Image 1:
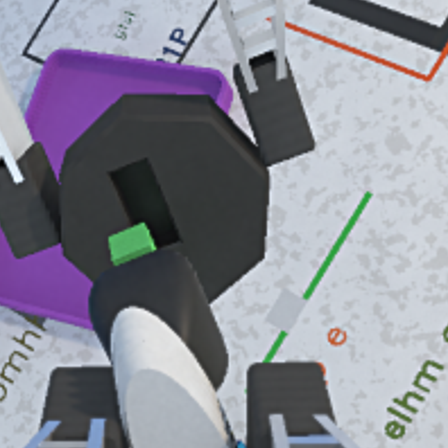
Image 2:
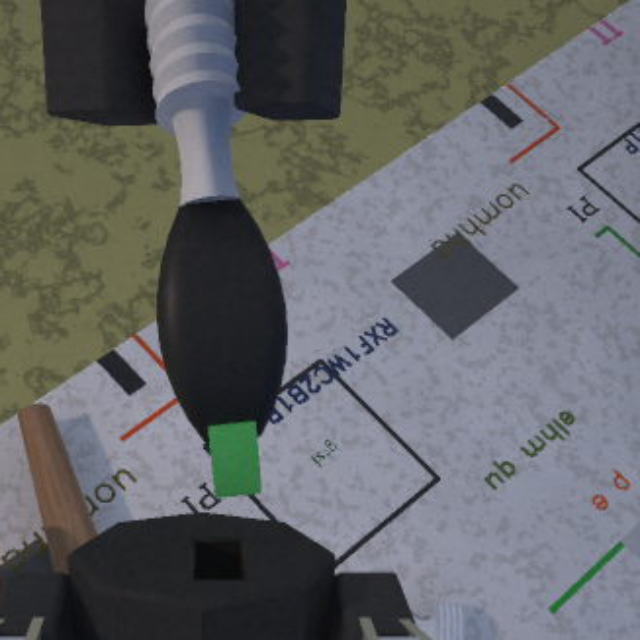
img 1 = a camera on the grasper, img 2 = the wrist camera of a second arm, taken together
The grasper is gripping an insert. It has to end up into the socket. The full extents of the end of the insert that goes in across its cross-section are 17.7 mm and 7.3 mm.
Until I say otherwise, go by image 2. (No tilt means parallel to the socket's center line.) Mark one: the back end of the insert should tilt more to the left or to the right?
right

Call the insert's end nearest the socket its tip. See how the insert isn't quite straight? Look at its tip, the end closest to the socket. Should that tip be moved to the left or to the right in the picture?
Left

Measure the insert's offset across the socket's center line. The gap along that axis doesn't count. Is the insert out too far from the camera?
Yes

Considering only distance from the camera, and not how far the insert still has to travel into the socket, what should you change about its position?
Move it closer to the camera

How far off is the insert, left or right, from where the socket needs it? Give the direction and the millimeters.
2.8 mm right

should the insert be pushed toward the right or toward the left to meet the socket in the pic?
toward the left

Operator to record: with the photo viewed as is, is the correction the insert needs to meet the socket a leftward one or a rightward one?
Leftward

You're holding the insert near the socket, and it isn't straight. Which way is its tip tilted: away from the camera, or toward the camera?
toward

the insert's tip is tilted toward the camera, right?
yes

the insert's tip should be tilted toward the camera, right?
no
